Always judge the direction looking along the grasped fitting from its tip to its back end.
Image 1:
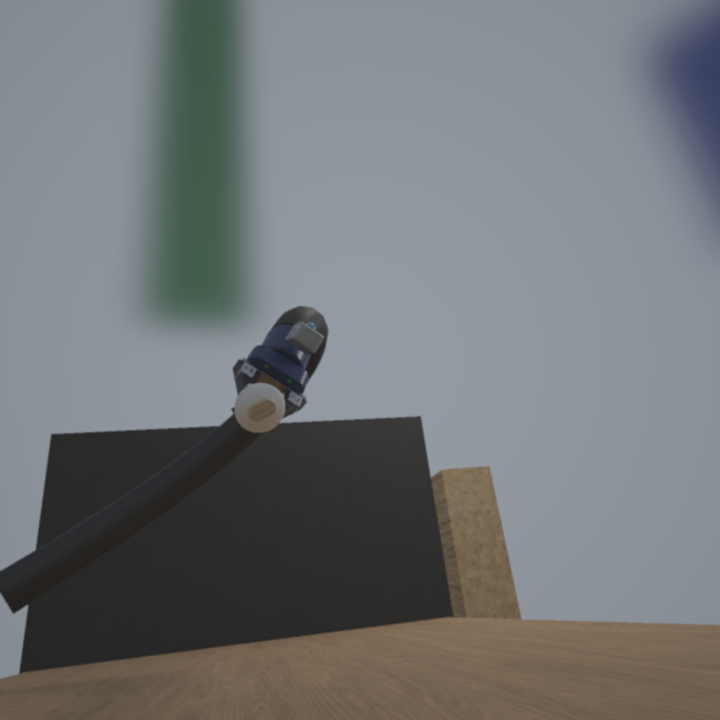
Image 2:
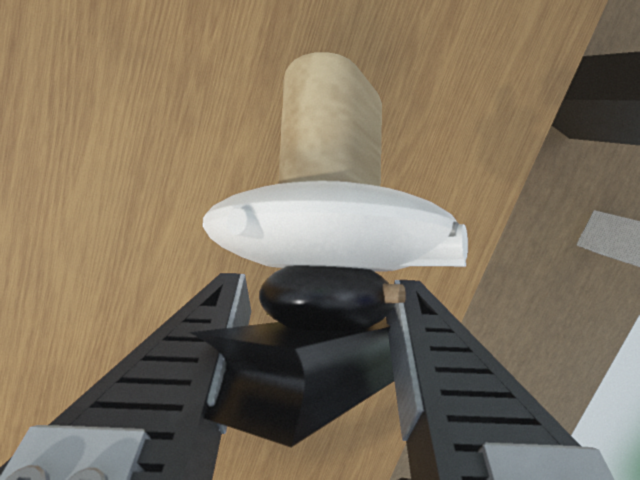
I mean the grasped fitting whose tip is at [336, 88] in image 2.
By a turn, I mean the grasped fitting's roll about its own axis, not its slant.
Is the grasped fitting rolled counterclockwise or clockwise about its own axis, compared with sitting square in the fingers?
Clockwise
